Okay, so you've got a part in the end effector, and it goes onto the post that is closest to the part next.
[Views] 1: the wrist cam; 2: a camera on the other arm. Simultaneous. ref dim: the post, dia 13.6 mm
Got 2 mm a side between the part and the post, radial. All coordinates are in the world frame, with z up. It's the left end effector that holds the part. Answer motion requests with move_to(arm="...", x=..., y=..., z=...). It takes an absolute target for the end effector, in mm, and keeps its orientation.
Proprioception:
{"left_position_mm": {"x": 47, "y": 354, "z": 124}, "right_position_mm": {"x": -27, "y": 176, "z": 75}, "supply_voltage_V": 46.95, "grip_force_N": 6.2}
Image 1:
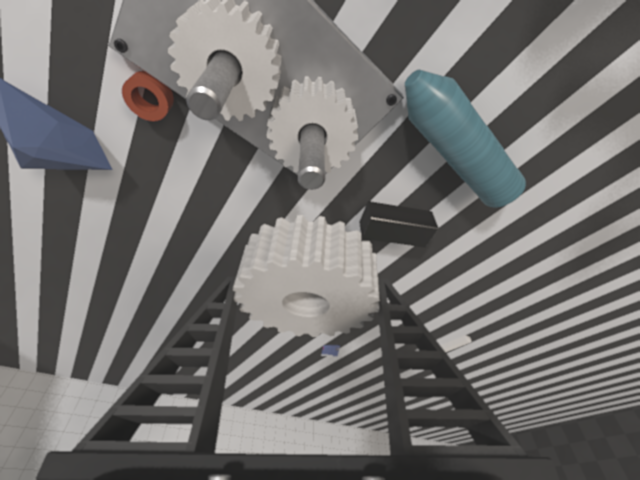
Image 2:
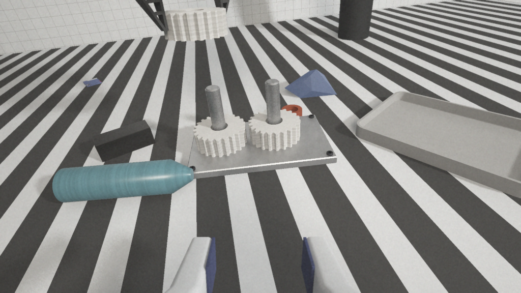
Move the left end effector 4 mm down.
move_to(arm="left", x=47, y=354, z=120)
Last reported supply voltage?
46.95 V
